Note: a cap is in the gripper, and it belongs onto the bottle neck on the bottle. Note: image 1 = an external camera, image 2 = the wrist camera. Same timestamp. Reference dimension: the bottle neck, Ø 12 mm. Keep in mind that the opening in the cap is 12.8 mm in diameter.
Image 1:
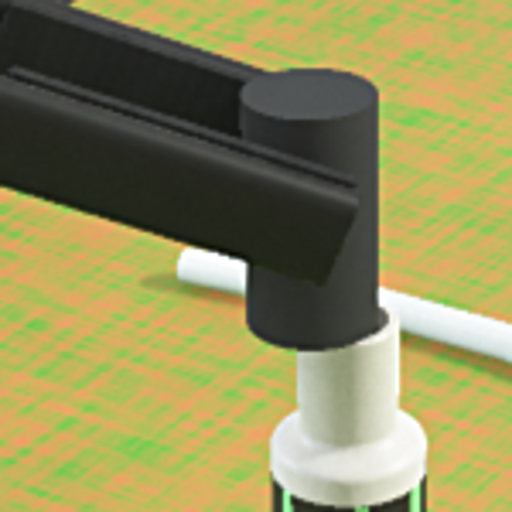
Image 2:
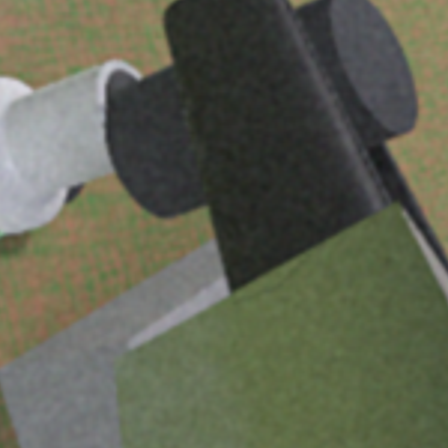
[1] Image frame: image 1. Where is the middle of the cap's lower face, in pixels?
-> (312, 323)
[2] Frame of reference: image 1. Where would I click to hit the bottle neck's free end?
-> (347, 318)
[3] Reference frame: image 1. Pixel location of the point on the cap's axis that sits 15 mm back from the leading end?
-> (311, 204)
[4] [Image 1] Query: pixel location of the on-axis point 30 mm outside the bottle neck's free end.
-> (345, 85)
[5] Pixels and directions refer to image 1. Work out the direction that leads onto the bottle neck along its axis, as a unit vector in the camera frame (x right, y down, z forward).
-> [0.00, 0.83, 0.55]
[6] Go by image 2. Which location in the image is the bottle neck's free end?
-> (130, 110)
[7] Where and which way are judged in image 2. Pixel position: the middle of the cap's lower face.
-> (147, 151)
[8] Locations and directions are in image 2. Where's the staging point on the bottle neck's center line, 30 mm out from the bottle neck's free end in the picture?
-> (374, 22)
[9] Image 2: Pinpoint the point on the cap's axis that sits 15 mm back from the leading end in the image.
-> (260, 105)
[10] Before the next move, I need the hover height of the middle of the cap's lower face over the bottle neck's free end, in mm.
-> 1.5
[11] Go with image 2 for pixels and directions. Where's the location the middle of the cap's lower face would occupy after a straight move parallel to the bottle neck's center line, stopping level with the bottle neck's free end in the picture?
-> (137, 155)
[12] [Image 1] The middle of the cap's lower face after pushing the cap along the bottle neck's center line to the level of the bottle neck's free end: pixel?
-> (313, 333)
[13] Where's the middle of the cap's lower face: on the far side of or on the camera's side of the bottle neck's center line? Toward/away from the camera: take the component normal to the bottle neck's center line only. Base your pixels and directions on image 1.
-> Camera's side
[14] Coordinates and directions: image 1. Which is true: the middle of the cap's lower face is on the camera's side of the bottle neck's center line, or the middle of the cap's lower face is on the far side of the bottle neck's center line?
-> Camera's side
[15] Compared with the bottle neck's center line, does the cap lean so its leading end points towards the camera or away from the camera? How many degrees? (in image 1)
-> 4 degrees towards
